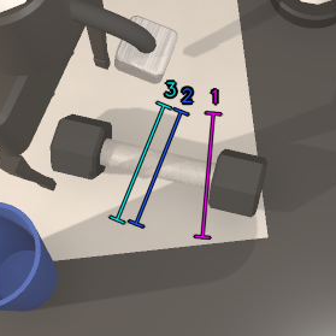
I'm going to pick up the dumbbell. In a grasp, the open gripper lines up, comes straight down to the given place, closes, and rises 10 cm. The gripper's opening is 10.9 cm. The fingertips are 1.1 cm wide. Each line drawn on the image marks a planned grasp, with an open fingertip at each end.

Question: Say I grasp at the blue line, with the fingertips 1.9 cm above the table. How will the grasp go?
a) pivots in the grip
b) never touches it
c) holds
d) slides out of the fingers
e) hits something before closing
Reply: c
